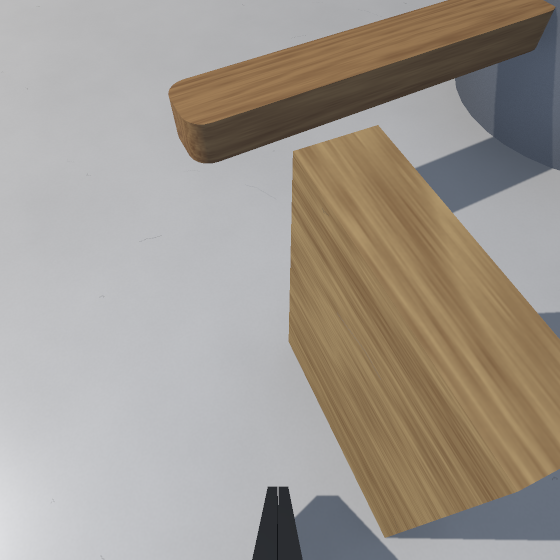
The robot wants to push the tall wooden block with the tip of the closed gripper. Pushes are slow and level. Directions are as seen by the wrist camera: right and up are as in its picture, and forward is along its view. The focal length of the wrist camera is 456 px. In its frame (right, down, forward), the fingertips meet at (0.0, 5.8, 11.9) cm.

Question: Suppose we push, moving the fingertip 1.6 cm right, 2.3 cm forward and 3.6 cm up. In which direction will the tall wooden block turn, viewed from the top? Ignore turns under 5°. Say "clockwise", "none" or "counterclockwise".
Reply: clockwise

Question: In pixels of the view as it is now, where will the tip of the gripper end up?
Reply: (330, 352)

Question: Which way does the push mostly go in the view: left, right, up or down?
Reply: up

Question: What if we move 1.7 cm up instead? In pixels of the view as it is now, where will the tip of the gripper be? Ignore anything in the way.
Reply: (279, 438)
